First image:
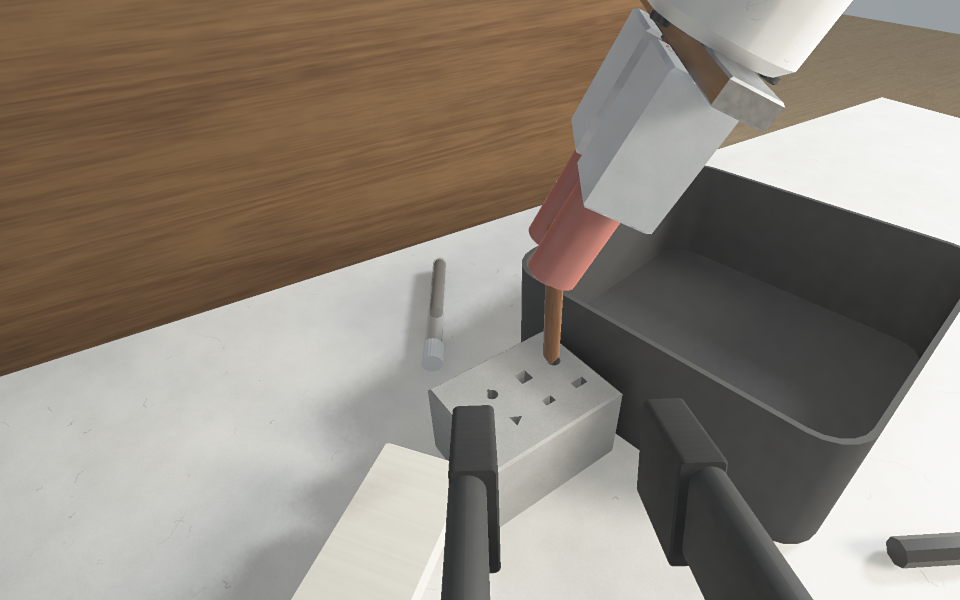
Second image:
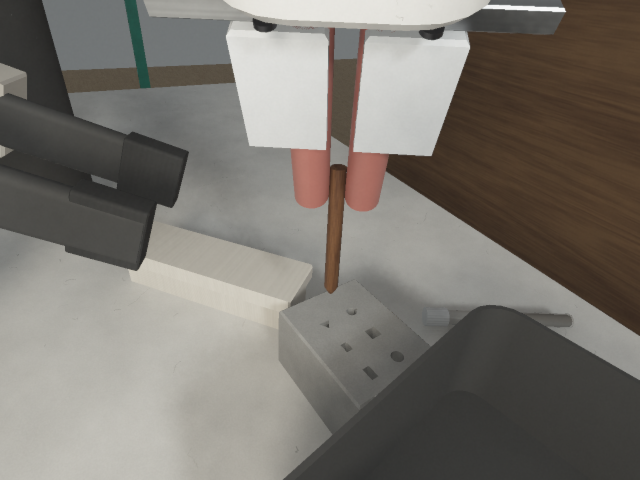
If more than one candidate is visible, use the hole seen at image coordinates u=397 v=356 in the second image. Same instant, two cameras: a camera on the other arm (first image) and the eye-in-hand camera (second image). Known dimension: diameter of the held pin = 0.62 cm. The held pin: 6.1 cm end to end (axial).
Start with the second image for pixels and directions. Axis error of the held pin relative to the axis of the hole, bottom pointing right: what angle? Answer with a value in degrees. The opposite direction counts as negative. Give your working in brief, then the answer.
Bottom at [330, 292]
50 mm back along its center line: [336, 193]
If it were straight, that would be at [340, 194]
The difference has a component of 4.0 px left
At about 2.6 px/mm, that's 4.0 / 2.6 = 1.5 mm
Its tail end leans asin(1.5 / 50) = 2° that way, so its bottom points right
Final answer: +2
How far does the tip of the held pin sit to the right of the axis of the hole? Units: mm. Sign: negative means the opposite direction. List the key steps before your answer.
Bottom at [330, 292], hole at [397, 356]
Gap along the axis ≈ 34.6 mm
Pushed straight in, it lands at [325, 343]
Its miss has a component of 73.2 px left
Scale that way ≈ 2.04 px/mm
Offset = 73.2 / 2.04 = 35.9 mm
Final answer: -35.9
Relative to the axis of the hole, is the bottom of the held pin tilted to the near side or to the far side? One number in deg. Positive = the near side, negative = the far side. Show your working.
Bottom at [330, 292]
50 mm back along its center line: [336, 193]
If it were straight, that would be at [340, 194]
The difference has a component of 0.3 px to the far side
At about 1.26 px/mm, that's 0.3 / 1.26 = 0.2 mm
Its tail end leans asin(0.2 / 50) = 0° that way
Final answer: 0
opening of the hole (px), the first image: [553, 360]
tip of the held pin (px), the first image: [550, 361]
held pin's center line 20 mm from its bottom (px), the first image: [552, 322]
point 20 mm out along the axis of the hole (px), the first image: [555, 328]
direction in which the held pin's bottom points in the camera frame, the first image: [0.05, 0.77, 0.64]
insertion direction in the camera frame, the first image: [0.04, 0.79, 0.62]
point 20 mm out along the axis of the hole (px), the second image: [404, 328]
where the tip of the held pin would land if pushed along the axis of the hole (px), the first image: [547, 419]
